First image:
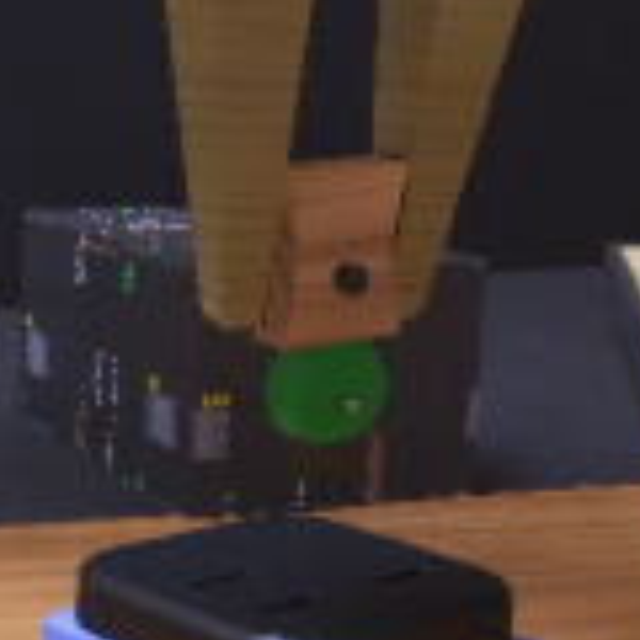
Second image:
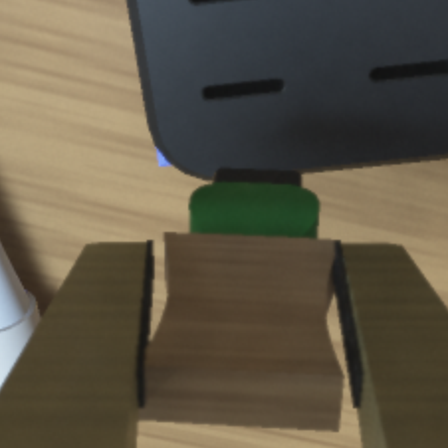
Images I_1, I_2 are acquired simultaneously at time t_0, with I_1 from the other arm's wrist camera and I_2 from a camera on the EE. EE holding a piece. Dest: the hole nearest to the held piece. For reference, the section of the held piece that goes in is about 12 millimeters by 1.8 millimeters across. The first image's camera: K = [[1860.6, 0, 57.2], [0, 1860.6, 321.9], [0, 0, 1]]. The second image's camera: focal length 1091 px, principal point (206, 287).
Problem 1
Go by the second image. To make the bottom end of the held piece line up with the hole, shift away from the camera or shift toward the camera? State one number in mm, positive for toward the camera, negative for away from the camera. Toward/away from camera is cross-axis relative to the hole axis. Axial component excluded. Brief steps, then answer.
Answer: The second image: tip at (258, 174), hole at (243, 89)
The first image: tip at (322, 476), hole at (288, 603)
Let g be the gap along the axis, d the offset away from the second image's camera, and s the offset to the right in the second image
s ≈ 1.9 mm
In the second image it looks 11.4 mm out along the axis: 0.39 g + 0.92 d - 0.01 s = 11.4
In the first image it looks 18.8 mm out along the axis: 0.95 g - 0.24 d + 0.21 s = 18.8
Solving: g = 20.3 mm, d = 3.8 mm
Answer: 3.8
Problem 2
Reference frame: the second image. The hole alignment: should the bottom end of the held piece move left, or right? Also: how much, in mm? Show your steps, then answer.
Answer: Tip at (258, 174), hole at (243, 89)
Gap along the axis ≈ 20.4 mm
Pushed straight in, it lands at (256, 113)
Its miss has a component of 12.7 px right
Scale that way ≈ 6.64 px/mm
Offset = 12.7 / 6.64 = 1.9 mm
Answer: left, 1.9 mm
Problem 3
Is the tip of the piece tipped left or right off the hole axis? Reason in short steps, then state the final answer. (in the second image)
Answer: Tip at (258, 174)
30 mm back along its center line: (246, 305)
If it were straight, that would be at (261, 296)
The difference has a component of 14.8 px left
At about 8.84 px/mm, that's 14.8 / 8.84 = 1.7 mm
Its back end leans asin(1.7 / 30) = 3° that way, so its tip points right
Answer: right
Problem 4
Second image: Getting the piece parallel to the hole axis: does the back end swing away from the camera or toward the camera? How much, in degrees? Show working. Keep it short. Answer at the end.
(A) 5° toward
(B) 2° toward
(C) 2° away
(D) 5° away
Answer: Tip at (258, 174)
30 mm back along its center line: (246, 305)
If it were straight, that would be at (261, 296)
The difference has a component of 9.3 px away from the camera
At about 7.36 px/mm, that's 9.3 / 7.36 = 1.3 mm
Its back end leans asin(1.3 / 30) = 2° that way, so its tip points toward the camera
Answer: B
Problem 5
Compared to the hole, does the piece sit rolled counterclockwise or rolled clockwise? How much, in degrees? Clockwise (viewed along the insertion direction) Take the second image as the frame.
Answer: clockwise, 8°
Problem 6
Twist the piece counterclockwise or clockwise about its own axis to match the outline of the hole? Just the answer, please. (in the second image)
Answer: counterclockwise
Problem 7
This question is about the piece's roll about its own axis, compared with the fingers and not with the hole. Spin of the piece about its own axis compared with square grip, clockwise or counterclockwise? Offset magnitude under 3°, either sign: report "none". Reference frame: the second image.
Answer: none
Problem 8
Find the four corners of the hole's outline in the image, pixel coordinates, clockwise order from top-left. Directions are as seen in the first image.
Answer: (254, 609), (311, 594), (321, 598), (264, 613)
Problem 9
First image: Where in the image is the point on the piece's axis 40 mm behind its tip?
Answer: (333, 207)
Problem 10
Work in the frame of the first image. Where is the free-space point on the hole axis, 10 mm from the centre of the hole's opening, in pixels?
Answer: (291, 539)
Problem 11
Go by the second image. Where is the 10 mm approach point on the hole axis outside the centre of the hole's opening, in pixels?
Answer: (243, 117)
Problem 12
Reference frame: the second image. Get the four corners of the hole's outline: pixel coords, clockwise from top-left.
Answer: (202, 87), (282, 79), (284, 91), (204, 100)
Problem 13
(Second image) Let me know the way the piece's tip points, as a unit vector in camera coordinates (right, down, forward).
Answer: [0.08, -0.58, 0.81]
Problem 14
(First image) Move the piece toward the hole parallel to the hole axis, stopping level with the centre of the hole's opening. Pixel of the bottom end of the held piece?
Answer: (315, 609)
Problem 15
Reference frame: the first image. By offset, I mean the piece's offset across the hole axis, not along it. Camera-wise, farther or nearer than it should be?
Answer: Nearer
